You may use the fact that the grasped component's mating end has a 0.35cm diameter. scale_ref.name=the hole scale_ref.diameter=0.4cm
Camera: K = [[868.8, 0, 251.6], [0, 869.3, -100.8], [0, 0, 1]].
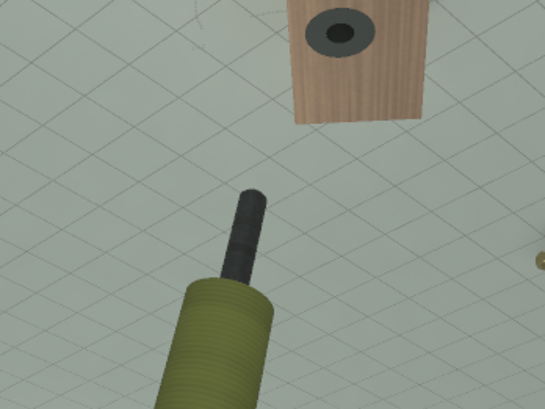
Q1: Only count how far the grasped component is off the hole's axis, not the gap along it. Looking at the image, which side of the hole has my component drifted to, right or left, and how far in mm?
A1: Left, 12.4 mm
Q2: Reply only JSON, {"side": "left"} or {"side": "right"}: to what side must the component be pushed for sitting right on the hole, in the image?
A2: {"side": "right"}
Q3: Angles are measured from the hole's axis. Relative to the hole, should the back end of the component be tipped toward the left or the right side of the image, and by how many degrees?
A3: Toward the right side, 12 degrees
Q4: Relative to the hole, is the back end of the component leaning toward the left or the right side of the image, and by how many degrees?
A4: Toward the left side, 12 degrees
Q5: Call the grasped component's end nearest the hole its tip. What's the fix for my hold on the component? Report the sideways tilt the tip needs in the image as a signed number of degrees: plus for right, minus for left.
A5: -12°
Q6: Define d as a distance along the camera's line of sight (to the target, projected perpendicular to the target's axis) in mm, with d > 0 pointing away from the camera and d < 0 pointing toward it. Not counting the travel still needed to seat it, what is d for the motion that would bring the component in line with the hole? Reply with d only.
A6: -6.0
